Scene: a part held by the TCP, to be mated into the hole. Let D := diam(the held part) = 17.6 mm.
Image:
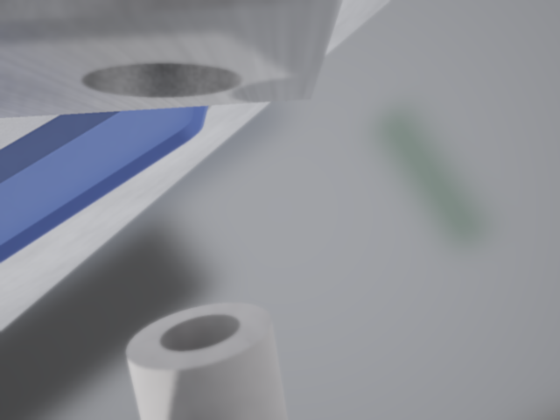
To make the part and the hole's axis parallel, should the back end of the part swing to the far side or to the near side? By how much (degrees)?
5° to the near side

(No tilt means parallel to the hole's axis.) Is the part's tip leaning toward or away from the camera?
It's leaning toward the camera.

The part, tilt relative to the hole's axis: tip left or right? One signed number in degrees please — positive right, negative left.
-6

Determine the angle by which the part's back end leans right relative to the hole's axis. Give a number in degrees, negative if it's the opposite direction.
6

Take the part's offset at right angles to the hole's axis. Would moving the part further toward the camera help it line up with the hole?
Yes

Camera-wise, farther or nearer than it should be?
Farther

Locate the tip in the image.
[200, 331]

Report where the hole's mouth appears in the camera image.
[165, 83]

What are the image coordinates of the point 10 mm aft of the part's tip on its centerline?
[214, 404]

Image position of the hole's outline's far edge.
[167, 97]

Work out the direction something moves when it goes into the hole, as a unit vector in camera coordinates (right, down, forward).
[-0.06, -1.00, -0.07]

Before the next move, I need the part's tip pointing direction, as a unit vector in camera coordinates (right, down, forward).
[-0.15, -0.97, -0.17]

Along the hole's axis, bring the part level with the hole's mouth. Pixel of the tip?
[182, 84]
